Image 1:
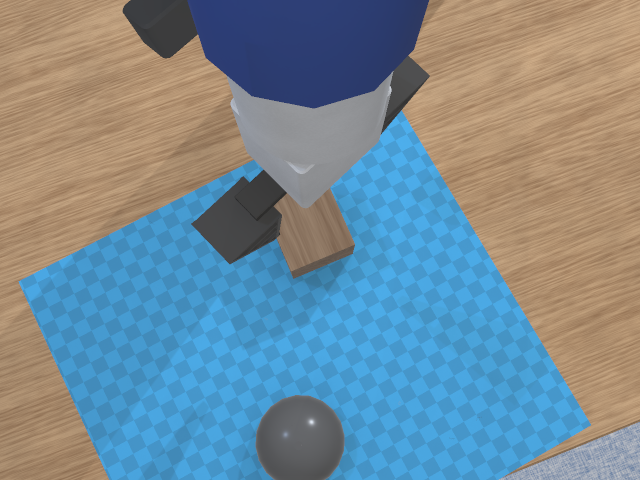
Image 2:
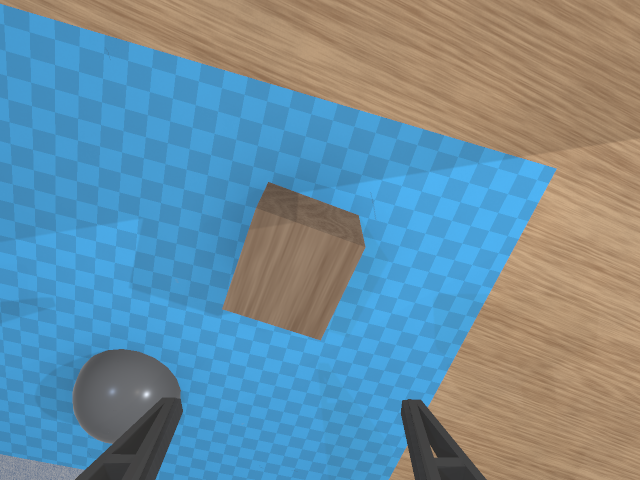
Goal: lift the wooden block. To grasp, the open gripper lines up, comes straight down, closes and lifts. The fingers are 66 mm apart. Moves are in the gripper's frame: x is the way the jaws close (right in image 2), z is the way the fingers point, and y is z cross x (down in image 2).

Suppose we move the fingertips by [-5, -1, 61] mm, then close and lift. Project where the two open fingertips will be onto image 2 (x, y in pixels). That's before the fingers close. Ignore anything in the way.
[216, 291] and [365, 292]

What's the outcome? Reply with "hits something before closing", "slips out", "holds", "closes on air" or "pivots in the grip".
closes on air

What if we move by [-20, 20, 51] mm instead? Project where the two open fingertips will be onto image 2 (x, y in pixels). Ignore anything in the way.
[183, 345] and [332, 346]

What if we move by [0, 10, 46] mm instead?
[222, 333] and [379, 334]

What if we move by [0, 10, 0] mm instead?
[187, 428] and [398, 430]

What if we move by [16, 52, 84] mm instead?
[276, 351] and [395, 352]

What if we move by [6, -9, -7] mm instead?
[189, 401] and [428, 403]

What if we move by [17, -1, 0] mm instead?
[236, 402] and [457, 404]
